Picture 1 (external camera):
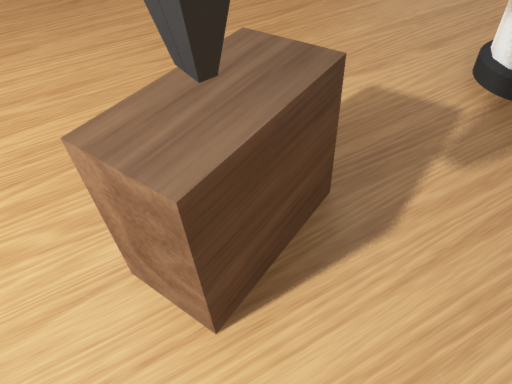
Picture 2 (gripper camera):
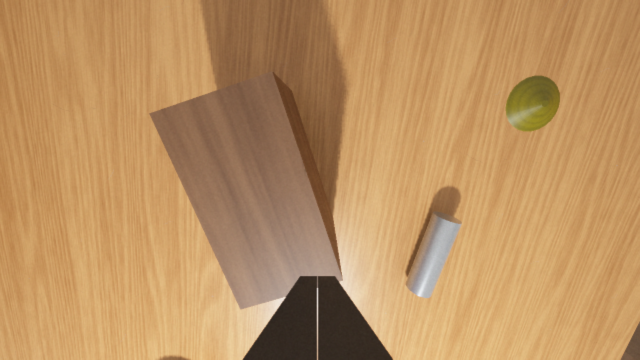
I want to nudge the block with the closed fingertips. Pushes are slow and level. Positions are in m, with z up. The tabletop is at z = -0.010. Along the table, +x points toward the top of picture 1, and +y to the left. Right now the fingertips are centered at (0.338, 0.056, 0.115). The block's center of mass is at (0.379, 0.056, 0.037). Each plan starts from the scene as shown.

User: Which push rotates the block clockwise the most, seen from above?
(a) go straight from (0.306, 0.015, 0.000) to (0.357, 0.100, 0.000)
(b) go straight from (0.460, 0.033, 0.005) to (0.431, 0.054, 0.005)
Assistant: (a)

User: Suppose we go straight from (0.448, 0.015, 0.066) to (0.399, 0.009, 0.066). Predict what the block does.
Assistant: It slides, and turns clockwise by about 20° (seen from above).

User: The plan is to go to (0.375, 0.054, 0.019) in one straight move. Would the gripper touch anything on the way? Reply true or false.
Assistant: true

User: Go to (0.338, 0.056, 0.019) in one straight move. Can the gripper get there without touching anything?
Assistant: No.

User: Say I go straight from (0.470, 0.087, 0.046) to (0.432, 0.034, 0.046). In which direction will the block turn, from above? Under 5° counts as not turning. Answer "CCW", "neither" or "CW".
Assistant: CW

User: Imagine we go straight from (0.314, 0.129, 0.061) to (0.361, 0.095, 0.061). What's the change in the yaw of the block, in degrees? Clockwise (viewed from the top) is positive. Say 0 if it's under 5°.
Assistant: 13
